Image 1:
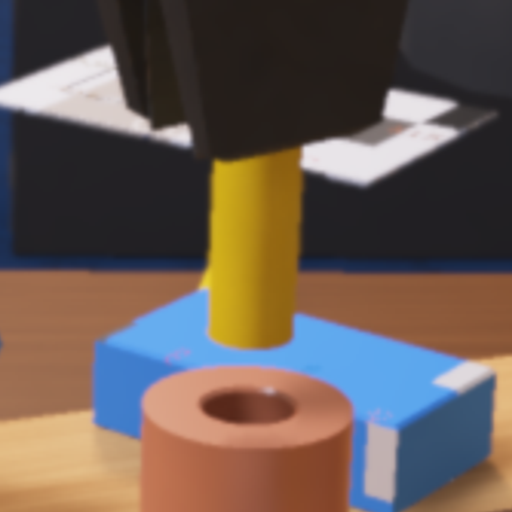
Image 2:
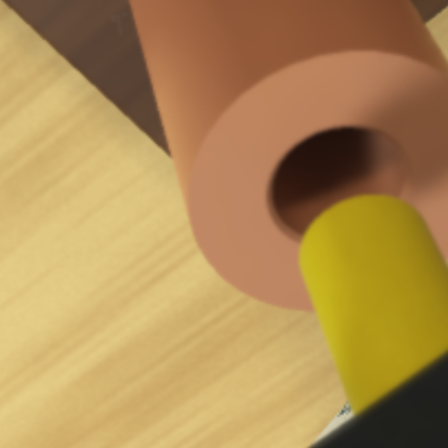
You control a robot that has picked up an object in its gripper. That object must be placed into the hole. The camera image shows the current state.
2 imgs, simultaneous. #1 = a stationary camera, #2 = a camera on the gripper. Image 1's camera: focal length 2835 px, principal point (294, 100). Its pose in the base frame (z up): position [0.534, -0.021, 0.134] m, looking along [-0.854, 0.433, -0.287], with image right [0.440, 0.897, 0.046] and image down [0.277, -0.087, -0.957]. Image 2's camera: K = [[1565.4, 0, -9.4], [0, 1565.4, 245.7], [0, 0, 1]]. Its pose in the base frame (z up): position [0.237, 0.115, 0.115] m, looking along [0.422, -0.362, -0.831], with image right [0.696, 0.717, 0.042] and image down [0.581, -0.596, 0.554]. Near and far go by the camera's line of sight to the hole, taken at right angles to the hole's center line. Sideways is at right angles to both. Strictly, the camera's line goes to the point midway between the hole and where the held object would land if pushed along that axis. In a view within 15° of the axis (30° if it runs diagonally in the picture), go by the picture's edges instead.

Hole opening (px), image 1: (248, 405)
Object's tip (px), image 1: (250, 334)
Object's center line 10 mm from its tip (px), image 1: (254, 240)
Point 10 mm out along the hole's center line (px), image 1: (252, 312)
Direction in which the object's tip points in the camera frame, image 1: [-0.05, 0.96, 0.29]
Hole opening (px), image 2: (339, 188)
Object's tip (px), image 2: (364, 250)
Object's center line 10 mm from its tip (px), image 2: (404, 342)
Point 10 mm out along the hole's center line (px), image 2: (374, 269)
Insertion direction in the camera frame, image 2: [-0.04, -0.55, 0.83]
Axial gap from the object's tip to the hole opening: 7.7 mm
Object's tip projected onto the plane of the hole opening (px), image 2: (338, 189)
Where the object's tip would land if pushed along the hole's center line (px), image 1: (247, 405)
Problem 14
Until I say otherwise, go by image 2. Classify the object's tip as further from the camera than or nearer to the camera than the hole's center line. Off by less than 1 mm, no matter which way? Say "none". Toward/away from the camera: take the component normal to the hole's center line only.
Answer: none
